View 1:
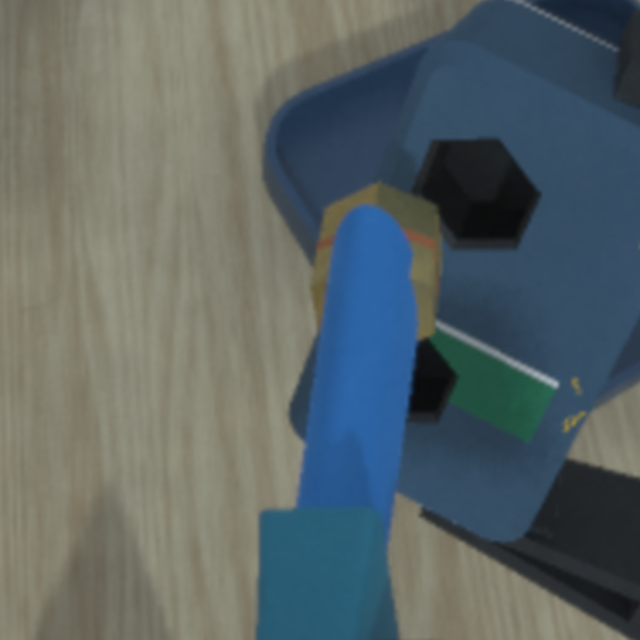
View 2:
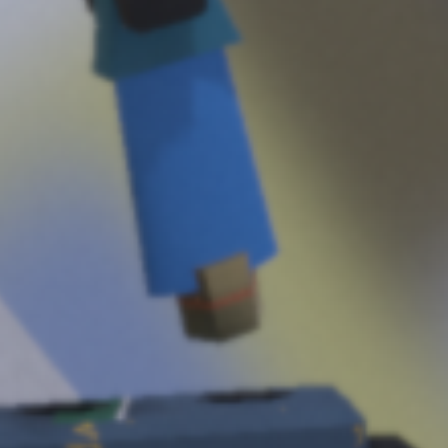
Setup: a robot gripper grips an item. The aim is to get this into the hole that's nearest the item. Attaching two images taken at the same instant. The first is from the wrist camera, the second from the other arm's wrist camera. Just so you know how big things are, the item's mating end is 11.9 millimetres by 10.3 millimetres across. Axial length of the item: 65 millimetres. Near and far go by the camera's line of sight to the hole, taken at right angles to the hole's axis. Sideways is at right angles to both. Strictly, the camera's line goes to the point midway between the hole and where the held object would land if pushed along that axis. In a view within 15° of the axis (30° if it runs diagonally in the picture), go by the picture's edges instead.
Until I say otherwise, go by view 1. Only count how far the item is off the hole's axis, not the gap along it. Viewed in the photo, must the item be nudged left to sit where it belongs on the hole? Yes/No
No
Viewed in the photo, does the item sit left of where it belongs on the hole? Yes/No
Yes
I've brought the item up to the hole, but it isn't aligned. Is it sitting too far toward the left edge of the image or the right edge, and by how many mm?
The left edge, 5 mm
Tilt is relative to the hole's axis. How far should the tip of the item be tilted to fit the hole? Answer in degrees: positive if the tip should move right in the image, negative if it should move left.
+21.5°
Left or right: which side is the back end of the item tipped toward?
Right
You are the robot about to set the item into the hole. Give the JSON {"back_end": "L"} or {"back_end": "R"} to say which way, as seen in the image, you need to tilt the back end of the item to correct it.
{"back_end": "L"}
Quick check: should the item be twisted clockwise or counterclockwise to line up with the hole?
clockwise
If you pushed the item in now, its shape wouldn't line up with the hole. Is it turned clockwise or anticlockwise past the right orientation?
It's turned anticlockwise past it.
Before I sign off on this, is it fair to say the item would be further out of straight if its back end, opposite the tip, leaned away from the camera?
Yes
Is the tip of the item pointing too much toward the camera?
Yes
